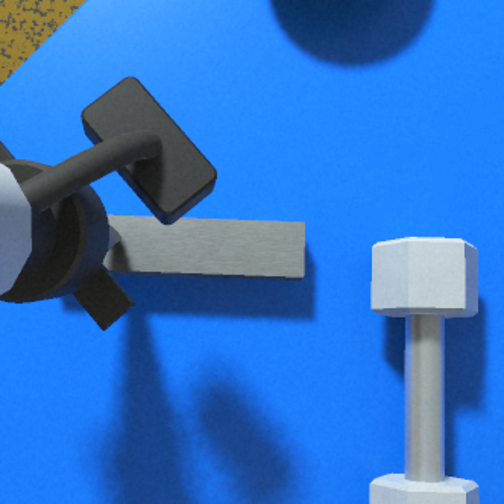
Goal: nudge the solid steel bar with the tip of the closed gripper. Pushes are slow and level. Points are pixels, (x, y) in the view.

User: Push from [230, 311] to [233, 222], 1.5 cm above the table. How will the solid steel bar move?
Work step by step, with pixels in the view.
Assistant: In the view, it goes mostly up.
The center of mass is at [177, 247].
The push's line passes right of the center of mass.
Pushing up, right of the center of mass, turns it counterclockwise.
Answer: It slides, and turns counterclockwise by about 25° (seen from above).
